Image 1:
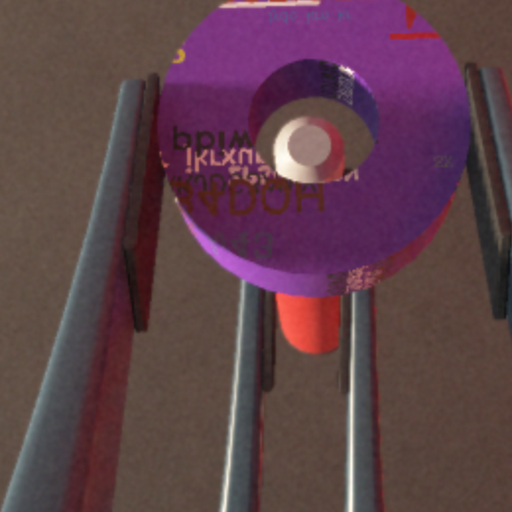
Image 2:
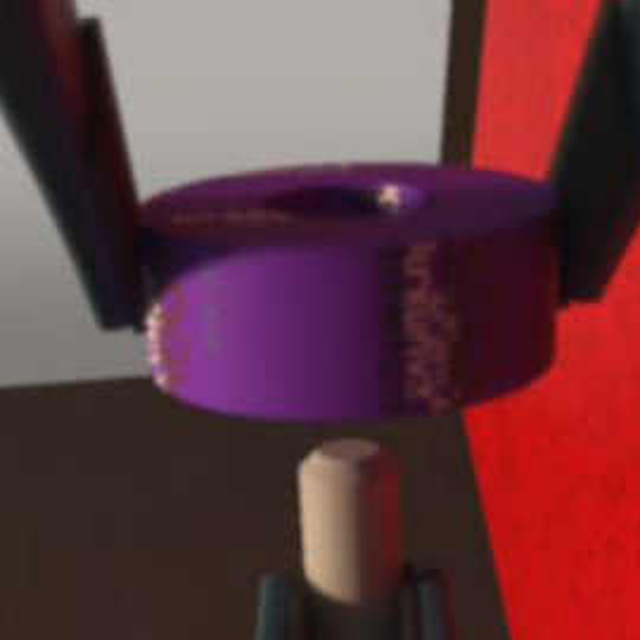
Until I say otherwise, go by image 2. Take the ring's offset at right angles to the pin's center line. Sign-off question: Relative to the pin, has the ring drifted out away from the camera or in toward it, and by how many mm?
In toward the camera, 4.5 mm

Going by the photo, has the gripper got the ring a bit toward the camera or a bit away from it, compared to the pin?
A bit toward the camera, 4.5 mm.

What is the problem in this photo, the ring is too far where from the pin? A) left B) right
B

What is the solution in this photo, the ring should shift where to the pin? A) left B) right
A
